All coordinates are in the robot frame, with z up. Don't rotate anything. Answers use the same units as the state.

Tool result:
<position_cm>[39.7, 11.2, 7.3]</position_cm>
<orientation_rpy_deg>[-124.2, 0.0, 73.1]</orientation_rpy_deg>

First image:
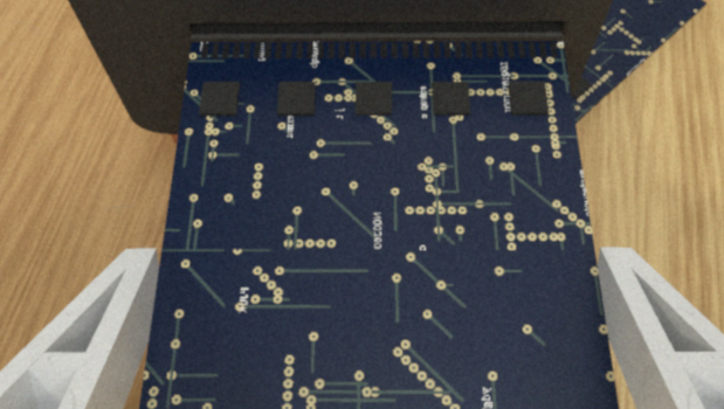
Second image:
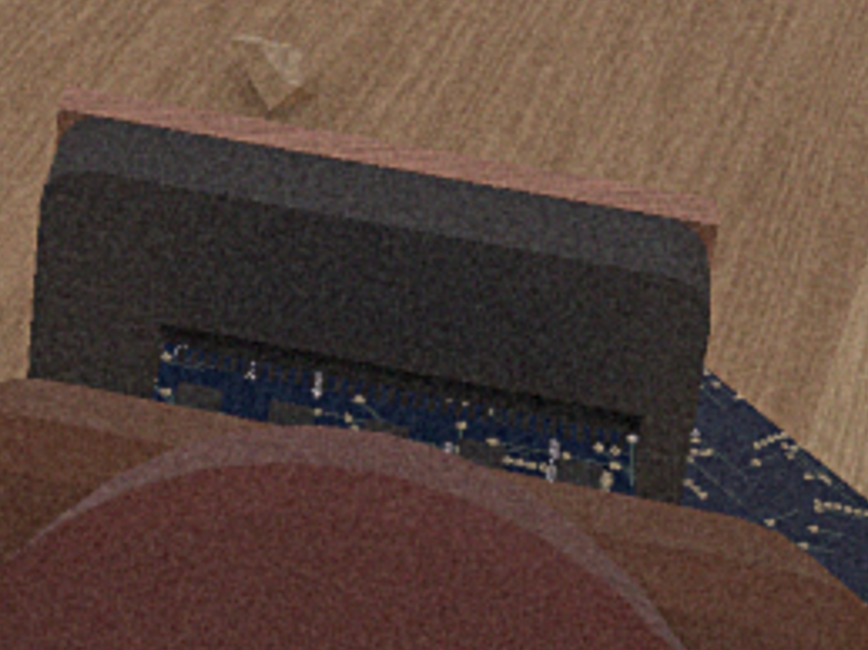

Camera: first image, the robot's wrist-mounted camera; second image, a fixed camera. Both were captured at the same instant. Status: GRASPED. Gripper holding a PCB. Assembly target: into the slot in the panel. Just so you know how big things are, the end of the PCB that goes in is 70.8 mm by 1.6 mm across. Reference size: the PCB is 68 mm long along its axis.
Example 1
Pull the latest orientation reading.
[-124.2, 0.0, 73.1]
